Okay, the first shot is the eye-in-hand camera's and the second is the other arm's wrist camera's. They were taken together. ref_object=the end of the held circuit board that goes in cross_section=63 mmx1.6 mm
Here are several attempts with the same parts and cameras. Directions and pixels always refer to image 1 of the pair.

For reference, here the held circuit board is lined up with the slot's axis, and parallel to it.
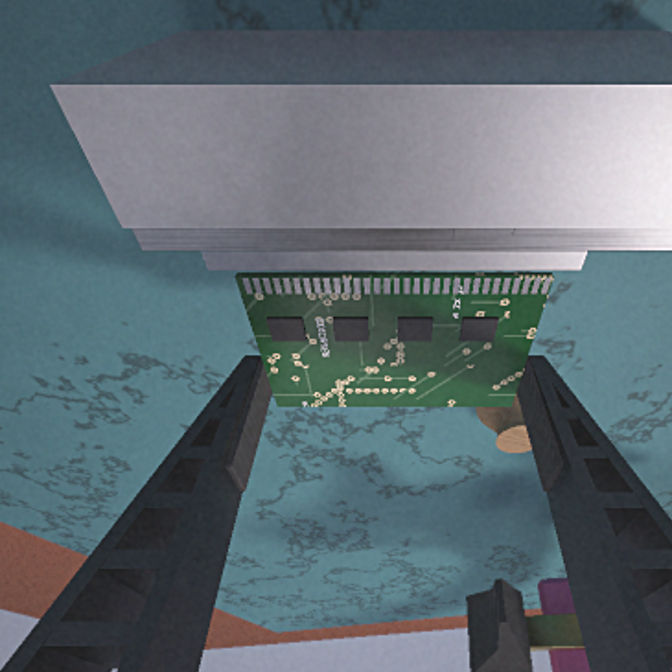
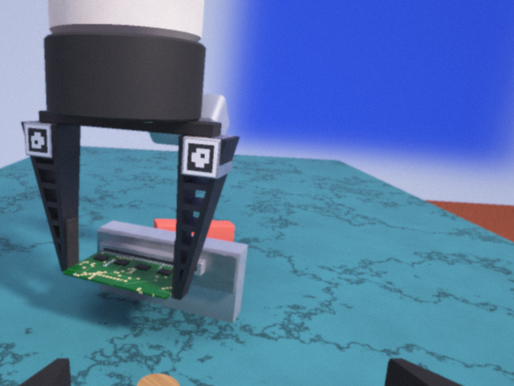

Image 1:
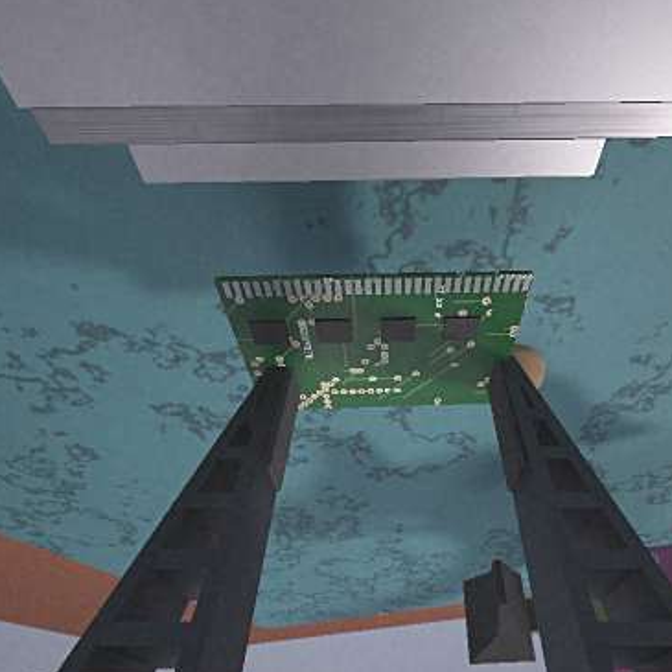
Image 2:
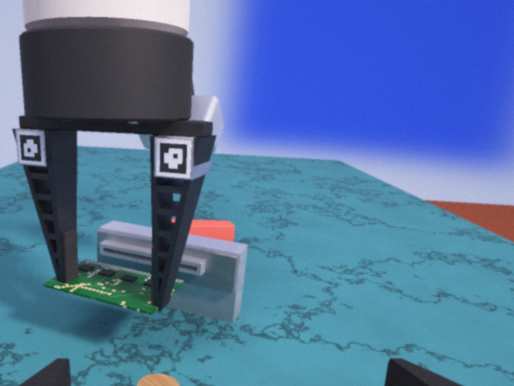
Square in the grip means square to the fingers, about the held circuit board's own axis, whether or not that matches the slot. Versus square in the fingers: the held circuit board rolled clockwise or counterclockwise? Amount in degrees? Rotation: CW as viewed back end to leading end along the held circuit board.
Clockwise, 2°
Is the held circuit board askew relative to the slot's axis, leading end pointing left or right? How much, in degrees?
0°
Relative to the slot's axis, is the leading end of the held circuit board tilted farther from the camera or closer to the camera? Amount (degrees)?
0°
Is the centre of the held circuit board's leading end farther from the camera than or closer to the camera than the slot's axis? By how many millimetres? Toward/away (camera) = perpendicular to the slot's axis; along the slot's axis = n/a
Farther, 0.5 mm
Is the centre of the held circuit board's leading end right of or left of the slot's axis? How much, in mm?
0.0 mm
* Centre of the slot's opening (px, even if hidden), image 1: (371, 170)
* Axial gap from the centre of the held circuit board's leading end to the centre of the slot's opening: 19.8 mm

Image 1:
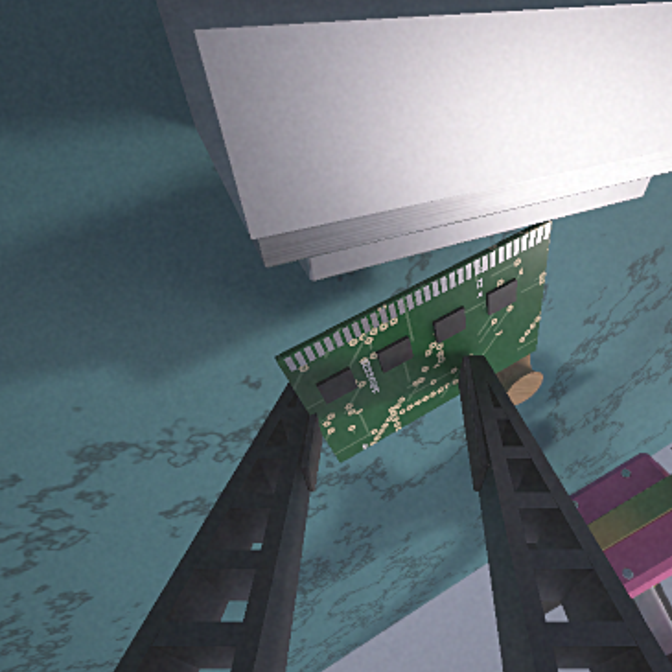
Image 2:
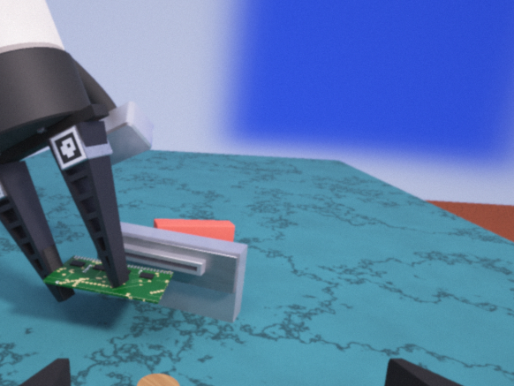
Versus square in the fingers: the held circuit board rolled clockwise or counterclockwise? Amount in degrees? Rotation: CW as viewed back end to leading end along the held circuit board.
Clockwise, 29°
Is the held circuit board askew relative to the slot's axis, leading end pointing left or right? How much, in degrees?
Left, 10°
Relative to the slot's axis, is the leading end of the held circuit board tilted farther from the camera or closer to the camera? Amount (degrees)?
Closer, 6°
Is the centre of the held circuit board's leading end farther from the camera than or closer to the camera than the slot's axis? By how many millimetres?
Closer, 4.7 mm
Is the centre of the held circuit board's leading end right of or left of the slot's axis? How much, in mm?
Left, 11.1 mm
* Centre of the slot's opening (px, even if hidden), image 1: (488, 224)
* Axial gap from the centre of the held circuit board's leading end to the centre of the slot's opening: 10.7 mm

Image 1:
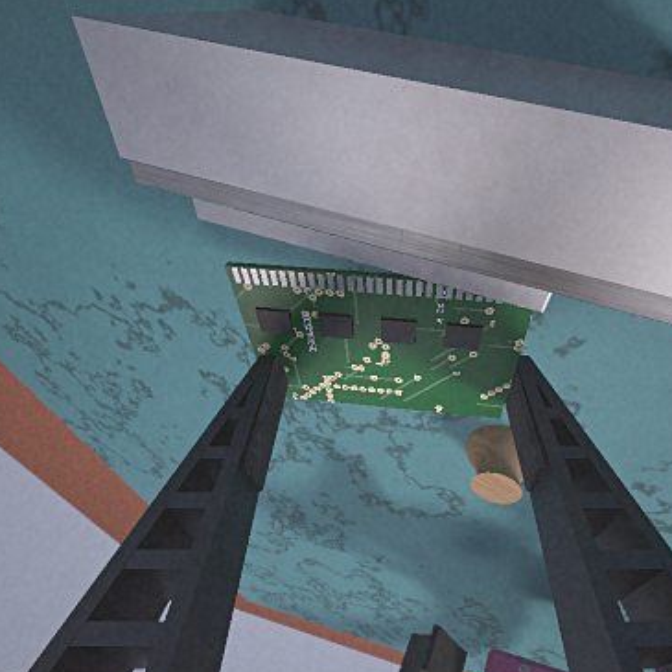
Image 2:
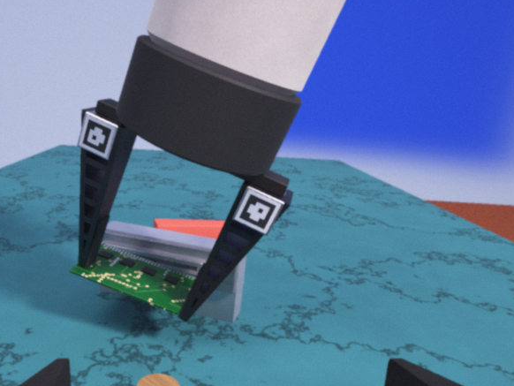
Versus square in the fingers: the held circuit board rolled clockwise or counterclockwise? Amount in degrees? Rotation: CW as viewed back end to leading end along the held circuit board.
Counterclockwise, 7°
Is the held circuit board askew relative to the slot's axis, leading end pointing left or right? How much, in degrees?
Left, 6°
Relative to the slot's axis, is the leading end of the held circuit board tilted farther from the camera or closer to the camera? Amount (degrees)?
Closer, 2°
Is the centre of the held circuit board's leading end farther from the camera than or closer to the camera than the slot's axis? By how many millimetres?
Closer, 1.0 mm
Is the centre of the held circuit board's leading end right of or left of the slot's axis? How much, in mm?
Right, 2.6 mm
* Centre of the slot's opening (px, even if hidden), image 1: (365, 253)
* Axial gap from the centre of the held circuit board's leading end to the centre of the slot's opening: 3.5 mm
